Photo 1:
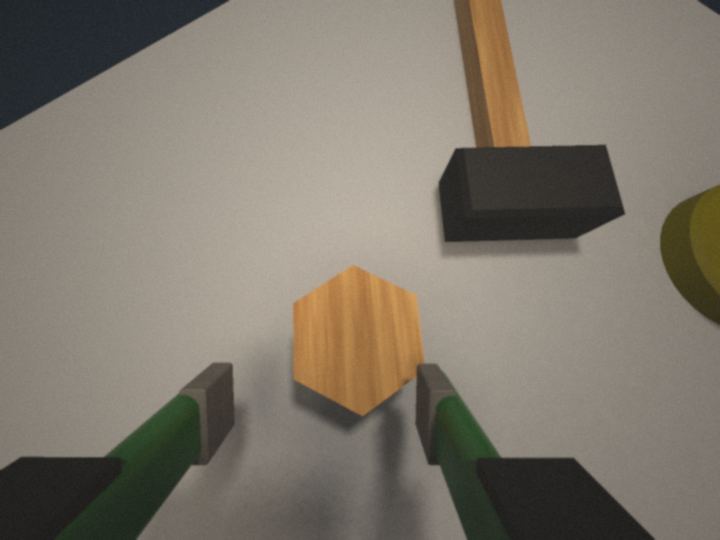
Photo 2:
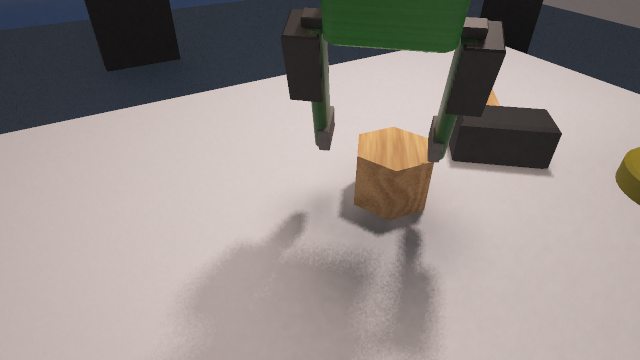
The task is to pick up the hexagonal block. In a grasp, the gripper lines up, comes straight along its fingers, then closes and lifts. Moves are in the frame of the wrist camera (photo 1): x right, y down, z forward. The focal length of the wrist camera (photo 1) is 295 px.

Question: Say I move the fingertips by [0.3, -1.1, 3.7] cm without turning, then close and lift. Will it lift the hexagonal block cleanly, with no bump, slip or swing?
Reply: No

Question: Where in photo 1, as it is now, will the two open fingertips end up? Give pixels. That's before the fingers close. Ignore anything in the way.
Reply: [274, 337] and [407, 338]

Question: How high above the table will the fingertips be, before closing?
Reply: 2.6 cm

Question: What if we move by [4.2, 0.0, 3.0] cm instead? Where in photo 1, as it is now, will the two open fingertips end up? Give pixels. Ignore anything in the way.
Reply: [354, 366] and [495, 367]
